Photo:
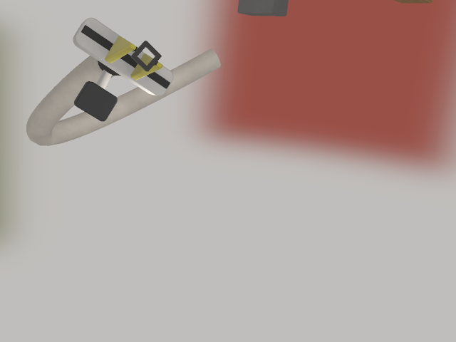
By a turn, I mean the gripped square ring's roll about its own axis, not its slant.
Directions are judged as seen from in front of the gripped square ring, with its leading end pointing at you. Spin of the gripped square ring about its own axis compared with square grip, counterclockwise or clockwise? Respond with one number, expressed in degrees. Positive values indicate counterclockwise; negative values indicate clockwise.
-10
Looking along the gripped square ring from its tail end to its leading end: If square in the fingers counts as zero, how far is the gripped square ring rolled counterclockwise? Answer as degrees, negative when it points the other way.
10
